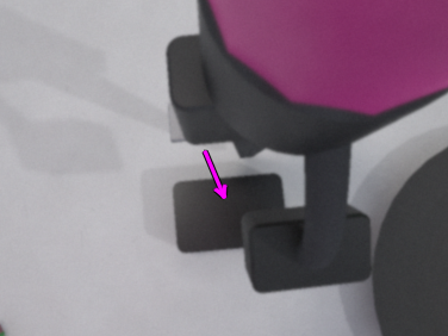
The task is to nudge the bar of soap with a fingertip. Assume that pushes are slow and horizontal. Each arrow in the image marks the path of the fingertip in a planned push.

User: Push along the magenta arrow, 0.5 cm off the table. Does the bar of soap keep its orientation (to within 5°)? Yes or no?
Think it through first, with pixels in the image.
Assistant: The push goes from [205, 152] to [224, 196].
In the image, it goes mostly down.
The center of mass is at [229, 212].
The push's line passes through the center of mass.
Pushing down, through the center of mass, slides it with almost no turn.
Answer: Yes
